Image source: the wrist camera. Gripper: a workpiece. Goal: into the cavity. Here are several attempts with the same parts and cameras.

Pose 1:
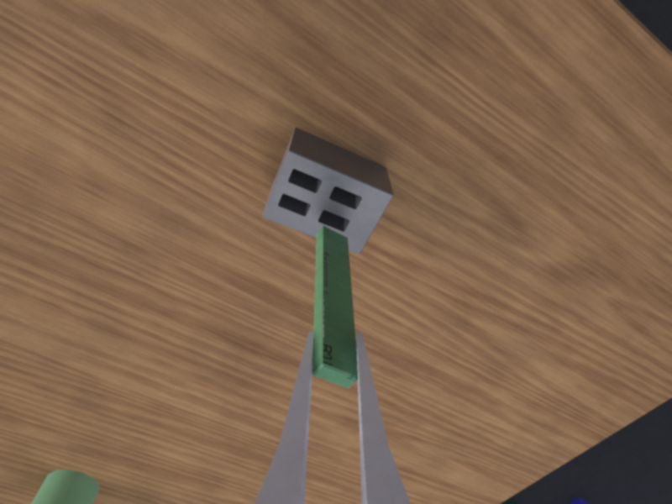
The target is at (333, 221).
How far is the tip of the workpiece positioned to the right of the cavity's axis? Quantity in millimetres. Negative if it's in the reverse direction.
-0.8

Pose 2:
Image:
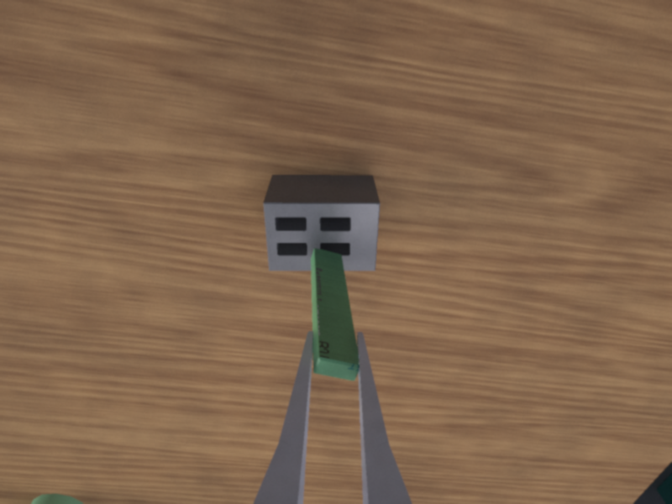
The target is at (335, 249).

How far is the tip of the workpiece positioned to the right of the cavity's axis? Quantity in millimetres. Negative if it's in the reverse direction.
-4.6
